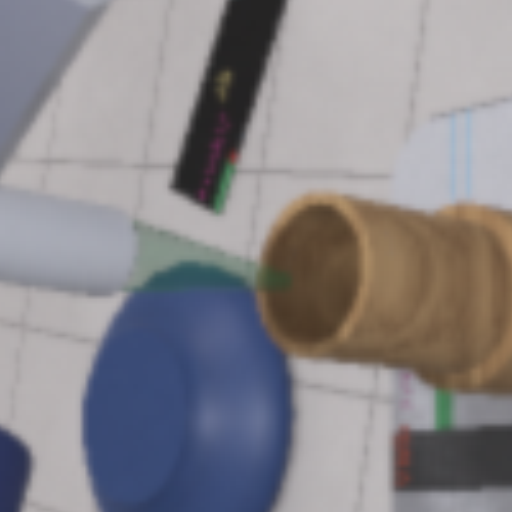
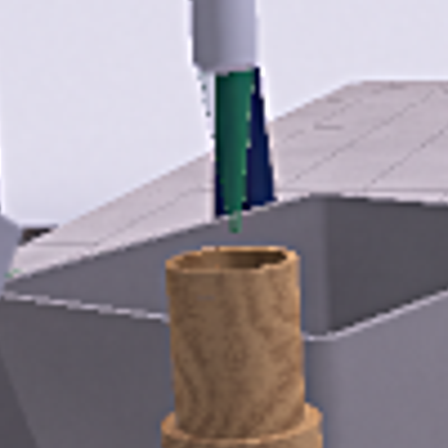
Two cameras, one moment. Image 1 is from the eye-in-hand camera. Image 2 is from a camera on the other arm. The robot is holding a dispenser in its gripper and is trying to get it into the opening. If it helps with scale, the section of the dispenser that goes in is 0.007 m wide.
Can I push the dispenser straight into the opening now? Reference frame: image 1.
Yes. It's lined up and straight, so push it straight in.
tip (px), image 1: (287, 281)
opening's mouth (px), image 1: (311, 274)
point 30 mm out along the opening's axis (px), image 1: (63, 233)
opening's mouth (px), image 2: (231, 259)
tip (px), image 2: (235, 231)
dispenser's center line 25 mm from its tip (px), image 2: (224, 36)
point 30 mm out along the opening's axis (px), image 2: (218, 27)
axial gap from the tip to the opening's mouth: 0.004 m
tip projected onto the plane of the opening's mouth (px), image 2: (237, 261)
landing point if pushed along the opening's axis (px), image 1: (317, 285)
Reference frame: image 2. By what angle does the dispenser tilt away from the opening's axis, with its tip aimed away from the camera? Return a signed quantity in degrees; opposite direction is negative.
0
